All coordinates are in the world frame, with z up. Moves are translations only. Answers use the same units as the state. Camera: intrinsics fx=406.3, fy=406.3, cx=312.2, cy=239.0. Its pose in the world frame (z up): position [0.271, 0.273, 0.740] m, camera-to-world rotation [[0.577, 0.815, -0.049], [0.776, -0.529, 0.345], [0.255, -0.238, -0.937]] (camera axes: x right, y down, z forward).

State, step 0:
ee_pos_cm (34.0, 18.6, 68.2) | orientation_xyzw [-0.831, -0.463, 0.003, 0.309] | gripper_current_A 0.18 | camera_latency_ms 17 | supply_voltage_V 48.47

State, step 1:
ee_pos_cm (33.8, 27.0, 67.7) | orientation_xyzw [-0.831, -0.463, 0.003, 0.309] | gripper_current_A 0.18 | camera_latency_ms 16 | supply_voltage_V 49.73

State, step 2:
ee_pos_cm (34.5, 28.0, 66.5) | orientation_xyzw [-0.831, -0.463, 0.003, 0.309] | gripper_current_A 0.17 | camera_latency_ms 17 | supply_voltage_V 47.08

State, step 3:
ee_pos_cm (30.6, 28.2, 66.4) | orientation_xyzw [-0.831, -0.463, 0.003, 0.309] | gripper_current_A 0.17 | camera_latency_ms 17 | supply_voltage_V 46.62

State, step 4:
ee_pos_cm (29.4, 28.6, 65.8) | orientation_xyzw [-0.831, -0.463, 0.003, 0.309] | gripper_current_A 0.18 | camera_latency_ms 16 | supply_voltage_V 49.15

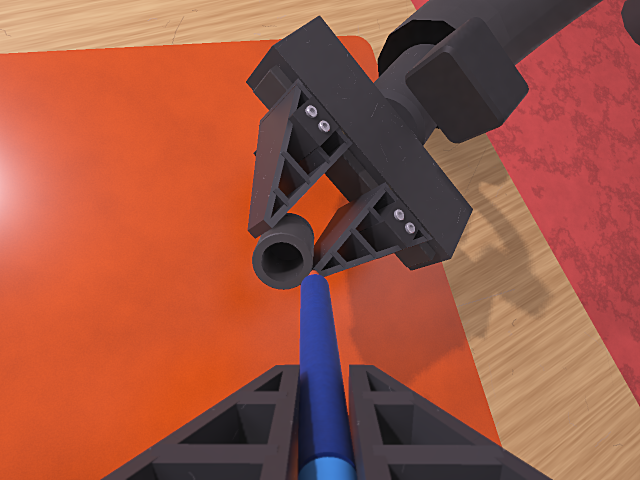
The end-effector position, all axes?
(29.4, 28.6, 65.8)
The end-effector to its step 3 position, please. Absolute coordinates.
(30.6, 28.2, 66.4)
